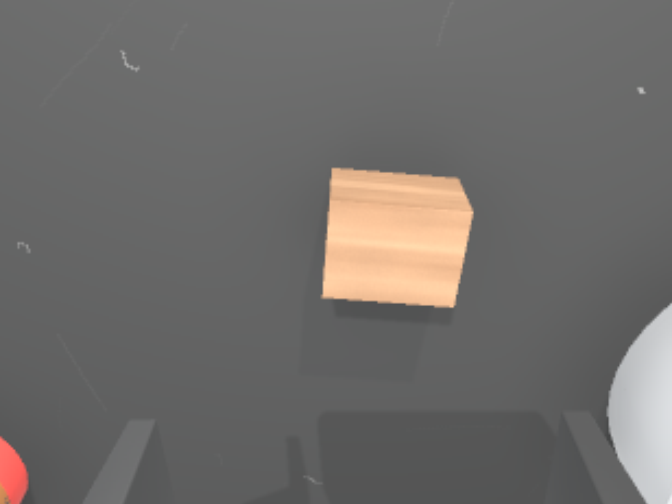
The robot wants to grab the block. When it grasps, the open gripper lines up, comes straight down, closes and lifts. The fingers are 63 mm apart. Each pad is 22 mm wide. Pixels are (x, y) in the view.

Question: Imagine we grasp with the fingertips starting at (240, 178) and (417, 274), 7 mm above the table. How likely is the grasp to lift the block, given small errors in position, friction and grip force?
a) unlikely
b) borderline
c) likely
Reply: a
